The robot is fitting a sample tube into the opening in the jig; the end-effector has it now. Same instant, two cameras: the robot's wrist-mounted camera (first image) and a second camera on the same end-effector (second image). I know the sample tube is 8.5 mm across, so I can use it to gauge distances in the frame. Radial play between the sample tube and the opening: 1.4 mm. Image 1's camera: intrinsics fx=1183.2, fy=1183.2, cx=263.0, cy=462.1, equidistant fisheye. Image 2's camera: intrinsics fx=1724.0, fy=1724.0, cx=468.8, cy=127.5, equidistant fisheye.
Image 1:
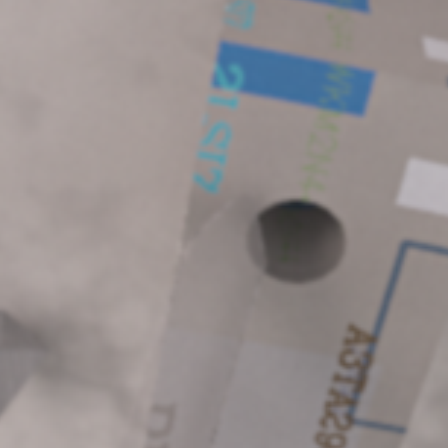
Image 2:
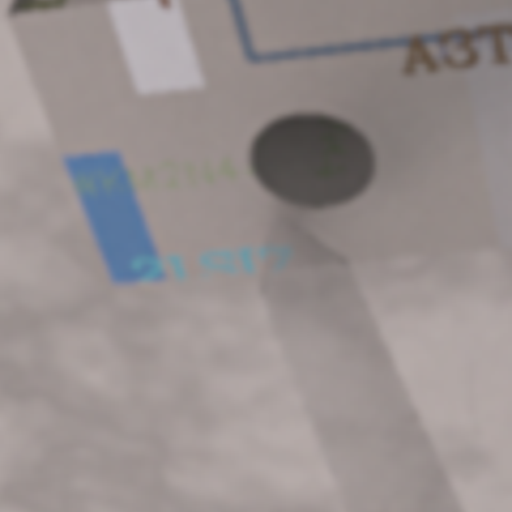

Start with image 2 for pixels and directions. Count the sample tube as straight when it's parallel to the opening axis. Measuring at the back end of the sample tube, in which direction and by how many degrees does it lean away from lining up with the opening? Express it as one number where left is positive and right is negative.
-23°
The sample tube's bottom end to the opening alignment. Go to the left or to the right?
Right
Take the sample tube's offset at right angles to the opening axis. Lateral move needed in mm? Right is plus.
2 mm
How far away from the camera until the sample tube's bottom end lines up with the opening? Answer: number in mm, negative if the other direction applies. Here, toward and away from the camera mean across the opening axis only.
-8
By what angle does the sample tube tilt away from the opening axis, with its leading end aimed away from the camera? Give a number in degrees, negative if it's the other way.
0
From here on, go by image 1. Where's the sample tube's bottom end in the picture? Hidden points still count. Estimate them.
(244, 200)
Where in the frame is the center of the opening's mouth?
(296, 242)
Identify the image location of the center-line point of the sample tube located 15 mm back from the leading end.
(209, 308)
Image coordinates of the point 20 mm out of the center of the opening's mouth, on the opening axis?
(293, 348)
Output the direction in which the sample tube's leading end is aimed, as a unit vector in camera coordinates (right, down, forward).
[0.23, -0.87, 0.44]
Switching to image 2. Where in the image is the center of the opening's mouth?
(312, 161)
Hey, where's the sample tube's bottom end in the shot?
(280, 226)
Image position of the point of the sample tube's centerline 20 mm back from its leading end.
(351, 390)
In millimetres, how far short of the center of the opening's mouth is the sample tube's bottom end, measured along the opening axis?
1 mm
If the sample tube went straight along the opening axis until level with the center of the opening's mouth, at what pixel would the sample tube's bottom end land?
(280, 221)
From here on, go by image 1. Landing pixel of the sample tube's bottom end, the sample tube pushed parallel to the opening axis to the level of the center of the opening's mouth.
(244, 197)
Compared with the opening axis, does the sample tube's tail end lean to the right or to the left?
Left
